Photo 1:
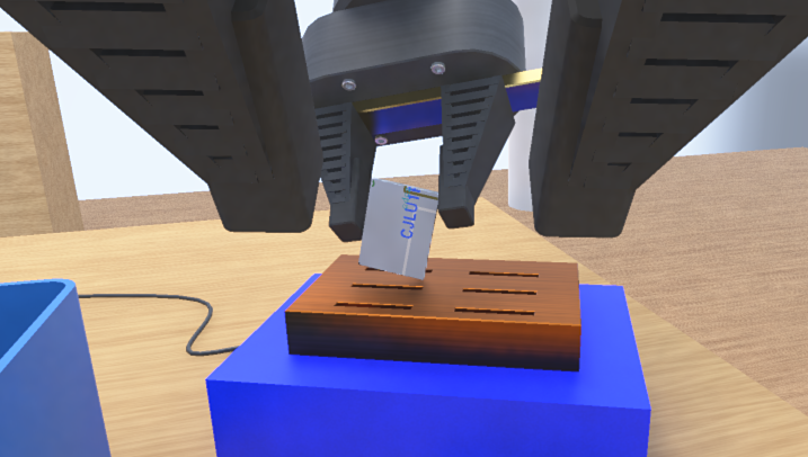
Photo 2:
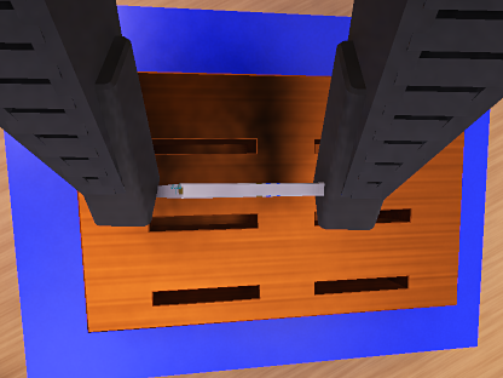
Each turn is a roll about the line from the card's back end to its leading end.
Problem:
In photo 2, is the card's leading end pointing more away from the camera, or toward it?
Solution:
away

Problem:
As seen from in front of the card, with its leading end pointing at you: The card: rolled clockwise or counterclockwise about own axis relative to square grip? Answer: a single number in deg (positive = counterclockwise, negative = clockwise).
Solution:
-2

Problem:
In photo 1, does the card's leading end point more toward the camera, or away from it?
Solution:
away
